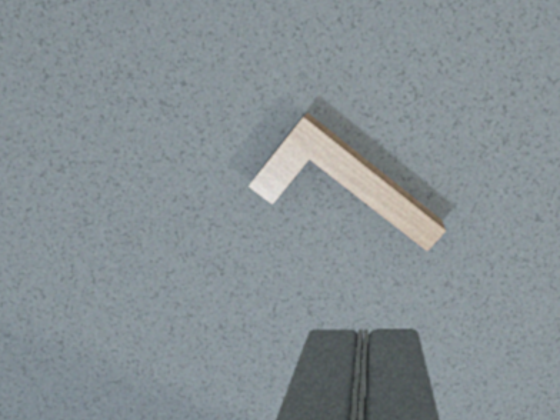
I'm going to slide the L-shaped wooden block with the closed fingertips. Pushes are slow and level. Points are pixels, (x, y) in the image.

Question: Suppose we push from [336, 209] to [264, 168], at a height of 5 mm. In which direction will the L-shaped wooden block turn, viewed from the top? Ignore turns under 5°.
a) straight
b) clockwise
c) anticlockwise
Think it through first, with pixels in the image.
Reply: In the image, it goes mostly left.
The center of mass is at [346, 179].
The push's line passes below the center of mass.
Pushing left, below the center of mass, turns it clockwise.
Answer: b
